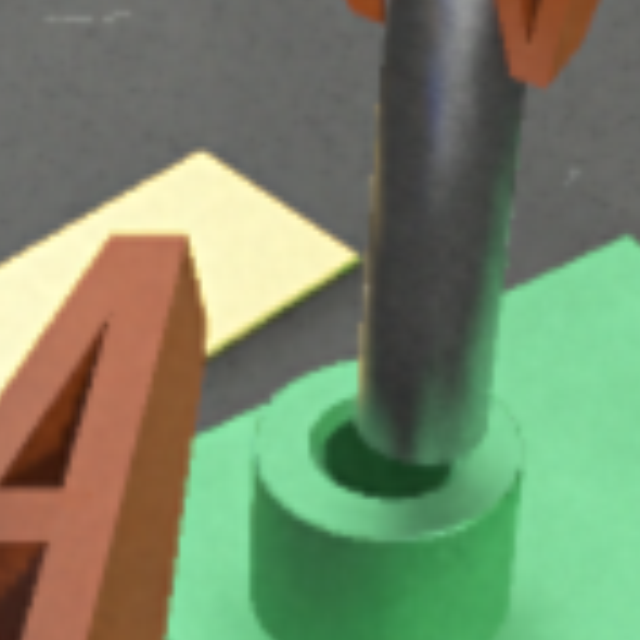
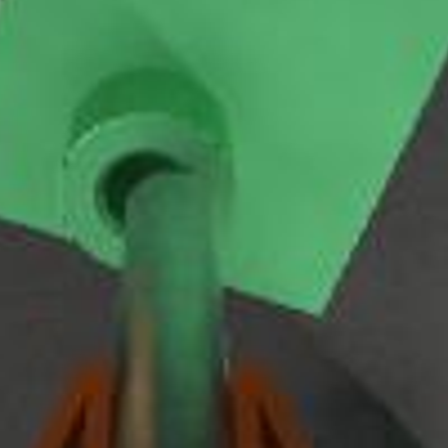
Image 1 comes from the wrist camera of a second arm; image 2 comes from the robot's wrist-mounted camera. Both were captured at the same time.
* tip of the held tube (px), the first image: (421, 419)
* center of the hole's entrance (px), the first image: (389, 444)
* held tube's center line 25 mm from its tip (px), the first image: (438, 245)
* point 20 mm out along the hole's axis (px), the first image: (397, 310)
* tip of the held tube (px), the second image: (170, 212)
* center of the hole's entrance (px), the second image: (147, 197)
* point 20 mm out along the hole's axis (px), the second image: (144, 253)
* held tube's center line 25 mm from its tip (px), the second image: (170, 285)
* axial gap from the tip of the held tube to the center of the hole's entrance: 6 mm
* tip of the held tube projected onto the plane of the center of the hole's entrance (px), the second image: (170, 196)
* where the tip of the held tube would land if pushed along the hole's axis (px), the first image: (419, 457)

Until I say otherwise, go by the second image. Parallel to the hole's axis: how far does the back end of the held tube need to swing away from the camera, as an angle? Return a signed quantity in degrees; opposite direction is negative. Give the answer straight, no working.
1.1

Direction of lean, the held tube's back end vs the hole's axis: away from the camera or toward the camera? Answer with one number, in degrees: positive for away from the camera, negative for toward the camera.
-1.1
